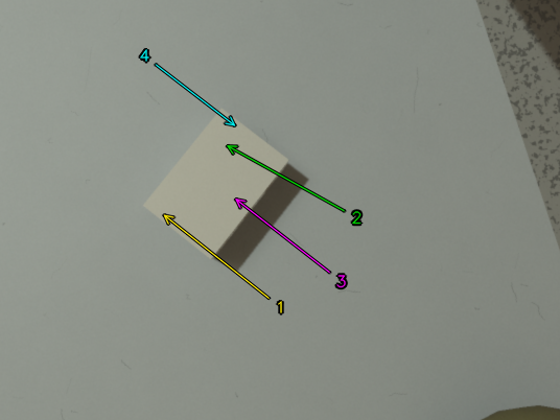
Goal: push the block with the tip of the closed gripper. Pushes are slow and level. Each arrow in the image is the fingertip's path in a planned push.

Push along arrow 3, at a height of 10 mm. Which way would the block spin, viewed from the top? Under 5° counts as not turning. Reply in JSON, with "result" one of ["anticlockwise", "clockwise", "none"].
{"result": "none"}
